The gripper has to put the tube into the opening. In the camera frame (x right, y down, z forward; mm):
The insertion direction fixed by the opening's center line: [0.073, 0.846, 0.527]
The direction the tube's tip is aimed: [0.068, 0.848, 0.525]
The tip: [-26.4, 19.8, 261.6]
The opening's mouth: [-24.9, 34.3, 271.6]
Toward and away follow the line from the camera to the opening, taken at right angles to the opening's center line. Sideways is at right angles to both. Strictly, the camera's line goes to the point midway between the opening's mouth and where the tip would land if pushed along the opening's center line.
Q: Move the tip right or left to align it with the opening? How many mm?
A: 0 mm
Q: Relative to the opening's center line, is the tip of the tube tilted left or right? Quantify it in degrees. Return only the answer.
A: 0°
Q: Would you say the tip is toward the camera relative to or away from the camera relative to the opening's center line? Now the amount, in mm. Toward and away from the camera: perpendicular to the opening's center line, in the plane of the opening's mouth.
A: toward, 1 mm
